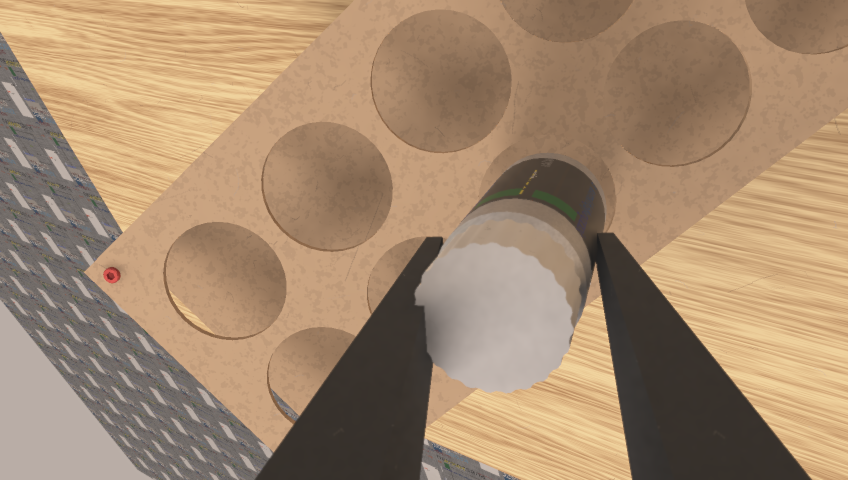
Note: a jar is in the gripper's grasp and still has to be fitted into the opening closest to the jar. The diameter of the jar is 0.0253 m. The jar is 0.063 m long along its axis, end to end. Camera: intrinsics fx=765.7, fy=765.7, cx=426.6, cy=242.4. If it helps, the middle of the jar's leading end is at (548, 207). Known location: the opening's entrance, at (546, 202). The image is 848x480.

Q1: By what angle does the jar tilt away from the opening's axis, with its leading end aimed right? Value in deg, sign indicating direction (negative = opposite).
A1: 10.7
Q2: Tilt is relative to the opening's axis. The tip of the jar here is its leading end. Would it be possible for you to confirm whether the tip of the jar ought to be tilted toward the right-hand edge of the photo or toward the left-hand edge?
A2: It ought to be tilted toward the left-hand edge.
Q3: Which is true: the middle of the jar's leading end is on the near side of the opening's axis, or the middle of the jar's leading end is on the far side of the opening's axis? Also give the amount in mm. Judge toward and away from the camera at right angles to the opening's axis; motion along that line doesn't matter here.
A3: near side, 1.5 mm
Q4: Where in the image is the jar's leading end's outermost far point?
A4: (558, 251)
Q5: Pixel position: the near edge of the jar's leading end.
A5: (539, 160)
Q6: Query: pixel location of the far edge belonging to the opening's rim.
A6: (559, 265)
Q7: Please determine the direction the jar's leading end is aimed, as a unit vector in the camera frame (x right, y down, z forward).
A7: [0.28, -0.31, 0.91]
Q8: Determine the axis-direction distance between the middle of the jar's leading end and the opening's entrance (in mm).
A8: 9.4 mm
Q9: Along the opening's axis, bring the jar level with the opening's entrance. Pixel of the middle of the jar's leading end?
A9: (546, 196)
